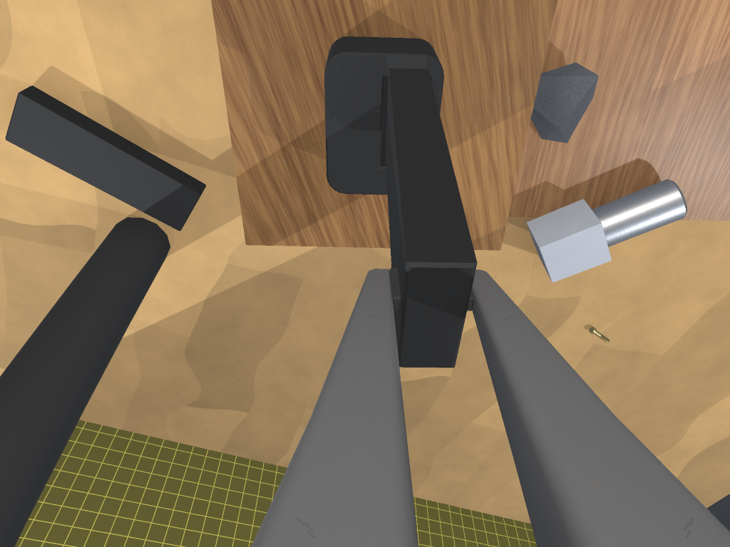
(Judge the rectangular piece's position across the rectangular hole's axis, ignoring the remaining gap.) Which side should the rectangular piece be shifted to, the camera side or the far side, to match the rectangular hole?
The far side, 9.9 mm.
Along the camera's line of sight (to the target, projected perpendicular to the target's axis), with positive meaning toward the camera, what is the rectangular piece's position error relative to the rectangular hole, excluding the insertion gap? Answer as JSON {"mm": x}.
{"mm": 9.9}
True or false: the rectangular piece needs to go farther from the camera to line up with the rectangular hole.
True
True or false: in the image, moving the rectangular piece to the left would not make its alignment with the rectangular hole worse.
True
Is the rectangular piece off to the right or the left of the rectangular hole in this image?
The right
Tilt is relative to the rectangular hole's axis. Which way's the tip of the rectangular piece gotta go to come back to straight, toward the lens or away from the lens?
Away
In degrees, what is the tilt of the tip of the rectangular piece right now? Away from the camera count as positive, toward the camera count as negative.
-5°
